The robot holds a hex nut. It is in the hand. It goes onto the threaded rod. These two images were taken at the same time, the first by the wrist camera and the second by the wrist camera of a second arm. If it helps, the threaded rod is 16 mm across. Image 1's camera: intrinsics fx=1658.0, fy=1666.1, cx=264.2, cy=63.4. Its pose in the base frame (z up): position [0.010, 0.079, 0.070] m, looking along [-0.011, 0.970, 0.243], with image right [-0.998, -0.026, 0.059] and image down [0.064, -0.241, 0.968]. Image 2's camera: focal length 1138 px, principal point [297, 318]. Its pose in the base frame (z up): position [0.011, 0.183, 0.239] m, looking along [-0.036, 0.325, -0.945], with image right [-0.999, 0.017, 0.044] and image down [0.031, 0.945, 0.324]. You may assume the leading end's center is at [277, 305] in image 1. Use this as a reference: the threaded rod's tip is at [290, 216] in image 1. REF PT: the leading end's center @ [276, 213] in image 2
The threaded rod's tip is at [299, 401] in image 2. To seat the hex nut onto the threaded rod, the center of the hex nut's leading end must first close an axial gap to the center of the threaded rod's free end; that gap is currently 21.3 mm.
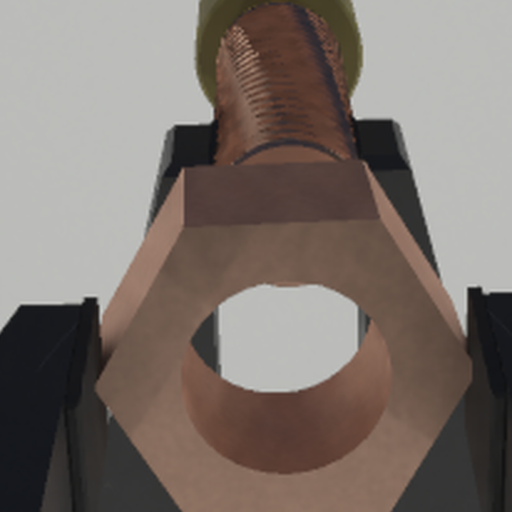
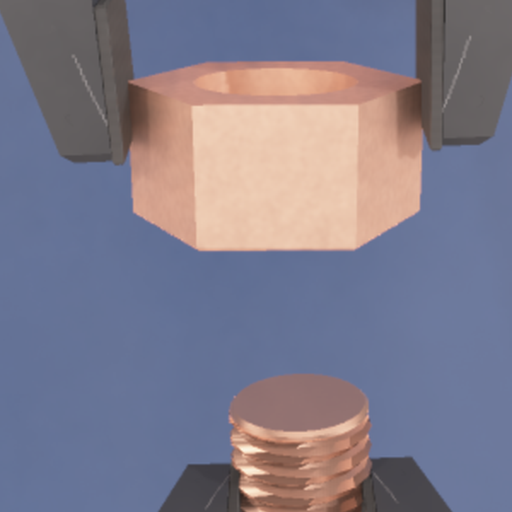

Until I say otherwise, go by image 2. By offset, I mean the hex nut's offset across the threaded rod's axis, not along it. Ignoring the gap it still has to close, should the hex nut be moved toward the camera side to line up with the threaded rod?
Yes

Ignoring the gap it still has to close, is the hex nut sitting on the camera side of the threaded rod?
No

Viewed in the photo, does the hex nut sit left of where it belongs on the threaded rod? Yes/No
Yes

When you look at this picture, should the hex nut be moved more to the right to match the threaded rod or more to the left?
right

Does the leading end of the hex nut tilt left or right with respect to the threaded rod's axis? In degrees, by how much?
2 degrees left

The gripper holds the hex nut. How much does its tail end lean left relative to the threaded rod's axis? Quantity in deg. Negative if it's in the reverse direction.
-2

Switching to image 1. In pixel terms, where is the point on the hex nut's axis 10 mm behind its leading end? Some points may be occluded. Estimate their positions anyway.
[283, 358]

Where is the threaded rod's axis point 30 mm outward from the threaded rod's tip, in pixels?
[300, 358]

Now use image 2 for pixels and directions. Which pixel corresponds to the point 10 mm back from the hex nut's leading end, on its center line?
[276, 117]

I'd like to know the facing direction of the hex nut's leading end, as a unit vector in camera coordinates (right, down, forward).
[0.00, 0.93, 0.36]

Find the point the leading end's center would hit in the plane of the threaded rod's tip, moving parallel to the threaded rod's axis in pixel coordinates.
[284, 399]

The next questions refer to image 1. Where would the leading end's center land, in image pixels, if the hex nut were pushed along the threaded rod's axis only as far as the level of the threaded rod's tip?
[273, 210]

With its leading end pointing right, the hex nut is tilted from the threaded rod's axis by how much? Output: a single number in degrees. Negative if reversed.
-2

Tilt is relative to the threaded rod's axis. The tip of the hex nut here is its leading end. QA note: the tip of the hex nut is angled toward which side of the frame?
Left
